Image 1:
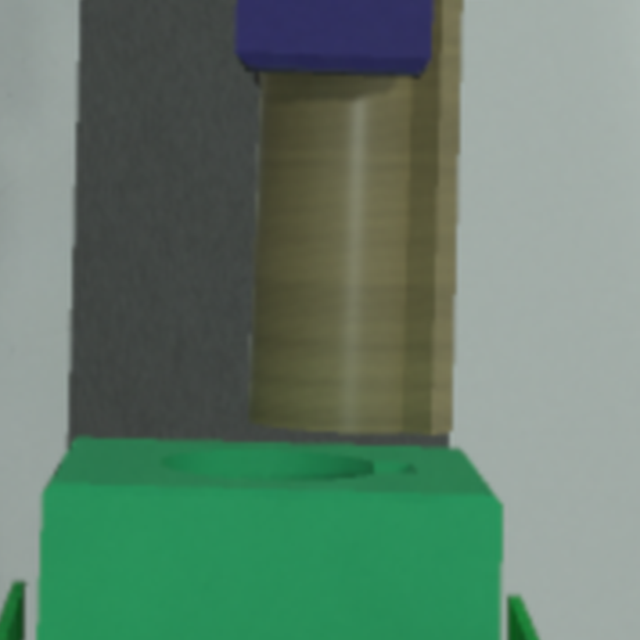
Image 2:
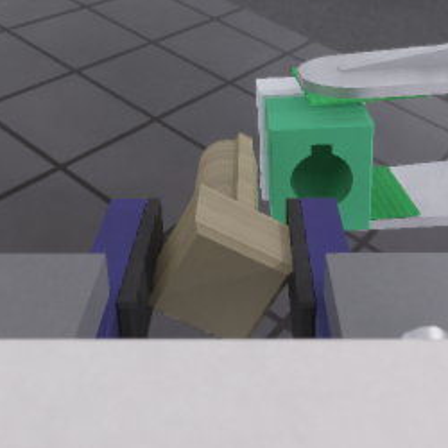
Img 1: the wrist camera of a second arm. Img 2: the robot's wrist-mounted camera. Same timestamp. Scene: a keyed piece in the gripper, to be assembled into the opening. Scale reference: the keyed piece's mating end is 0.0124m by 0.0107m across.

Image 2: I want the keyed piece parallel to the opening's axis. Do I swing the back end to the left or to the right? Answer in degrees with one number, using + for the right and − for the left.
1

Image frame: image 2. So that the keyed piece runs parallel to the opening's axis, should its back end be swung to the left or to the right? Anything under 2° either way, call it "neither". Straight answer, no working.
neither

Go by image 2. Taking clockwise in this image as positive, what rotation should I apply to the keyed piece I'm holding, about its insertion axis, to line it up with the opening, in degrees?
-31°

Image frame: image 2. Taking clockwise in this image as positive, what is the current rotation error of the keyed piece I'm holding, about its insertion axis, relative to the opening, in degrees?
+31°

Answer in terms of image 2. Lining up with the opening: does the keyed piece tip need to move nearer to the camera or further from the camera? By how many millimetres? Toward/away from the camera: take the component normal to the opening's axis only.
Further, 5.7 mm

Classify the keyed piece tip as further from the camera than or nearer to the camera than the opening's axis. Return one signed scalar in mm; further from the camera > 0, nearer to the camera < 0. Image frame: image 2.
-5.7

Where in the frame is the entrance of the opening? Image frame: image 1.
(270, 464)

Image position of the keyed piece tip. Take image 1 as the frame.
(336, 423)

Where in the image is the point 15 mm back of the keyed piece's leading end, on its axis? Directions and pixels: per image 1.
(344, 171)

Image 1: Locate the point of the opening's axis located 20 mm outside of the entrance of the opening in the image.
(280, 83)

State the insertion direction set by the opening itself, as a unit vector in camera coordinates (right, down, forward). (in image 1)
[-0.03, 0.99, -0.12]

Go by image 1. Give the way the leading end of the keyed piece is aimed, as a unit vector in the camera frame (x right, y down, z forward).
[-0.04, 0.99, -0.14]

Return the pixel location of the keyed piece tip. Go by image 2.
(228, 166)

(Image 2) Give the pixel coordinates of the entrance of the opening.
(321, 181)

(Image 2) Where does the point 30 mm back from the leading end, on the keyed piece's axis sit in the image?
(222, 255)

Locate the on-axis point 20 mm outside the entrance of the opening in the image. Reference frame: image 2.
(337, 238)

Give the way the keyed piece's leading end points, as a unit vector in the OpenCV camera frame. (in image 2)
[0.01, -0.38, 0.92]

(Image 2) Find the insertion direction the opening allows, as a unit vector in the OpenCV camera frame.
[-0.01, -0.39, 0.92]

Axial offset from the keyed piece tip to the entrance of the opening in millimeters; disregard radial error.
0.2 mm

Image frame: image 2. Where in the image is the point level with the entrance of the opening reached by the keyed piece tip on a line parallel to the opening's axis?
(228, 166)

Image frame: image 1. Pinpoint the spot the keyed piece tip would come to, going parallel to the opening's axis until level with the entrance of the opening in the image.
(336, 427)

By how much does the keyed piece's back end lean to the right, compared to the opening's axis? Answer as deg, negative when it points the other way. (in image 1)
1
